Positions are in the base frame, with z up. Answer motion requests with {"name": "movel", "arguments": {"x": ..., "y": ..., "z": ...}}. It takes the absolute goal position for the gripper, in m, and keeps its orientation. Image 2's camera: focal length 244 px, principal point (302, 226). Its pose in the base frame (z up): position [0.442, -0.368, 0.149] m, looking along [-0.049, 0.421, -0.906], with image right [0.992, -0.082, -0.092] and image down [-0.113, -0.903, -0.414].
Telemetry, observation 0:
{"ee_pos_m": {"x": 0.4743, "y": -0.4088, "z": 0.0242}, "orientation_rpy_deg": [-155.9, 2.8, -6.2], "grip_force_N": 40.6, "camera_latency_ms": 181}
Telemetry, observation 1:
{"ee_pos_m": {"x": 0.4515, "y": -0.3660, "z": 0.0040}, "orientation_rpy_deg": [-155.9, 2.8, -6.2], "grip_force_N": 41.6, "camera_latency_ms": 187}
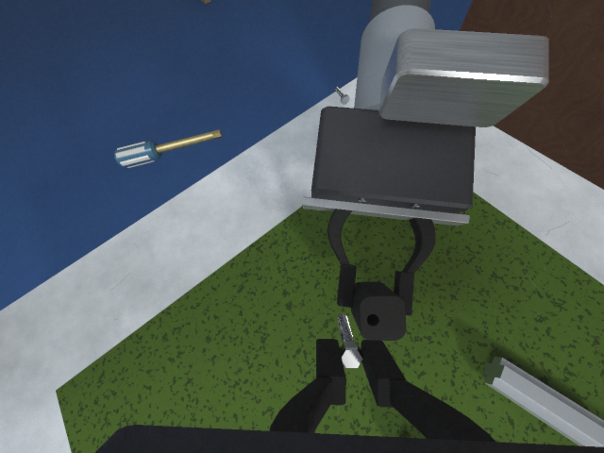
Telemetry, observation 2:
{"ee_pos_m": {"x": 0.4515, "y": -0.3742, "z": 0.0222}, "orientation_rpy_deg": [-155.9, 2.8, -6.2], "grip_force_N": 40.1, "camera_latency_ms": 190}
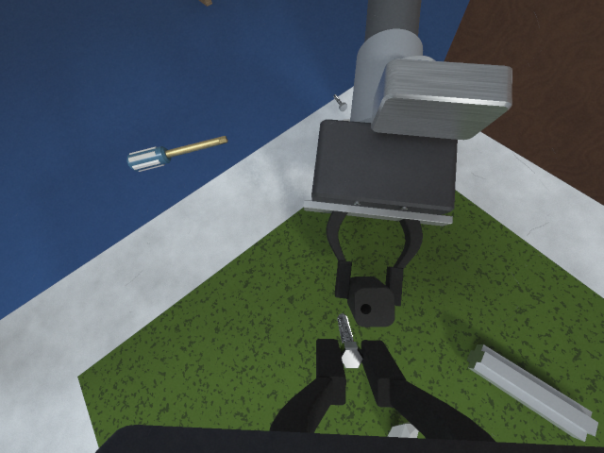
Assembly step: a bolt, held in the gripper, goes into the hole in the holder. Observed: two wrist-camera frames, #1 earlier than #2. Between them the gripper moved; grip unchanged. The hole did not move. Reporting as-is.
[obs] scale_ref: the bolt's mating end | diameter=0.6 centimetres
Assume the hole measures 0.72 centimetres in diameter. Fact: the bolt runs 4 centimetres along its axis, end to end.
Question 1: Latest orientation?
[-155.9, 2.8, -6.2]
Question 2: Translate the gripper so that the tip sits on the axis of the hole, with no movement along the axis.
{"name": "movel", "arguments": {"x": 0.4696, "y": -0.3773, "z": 0.0208}}
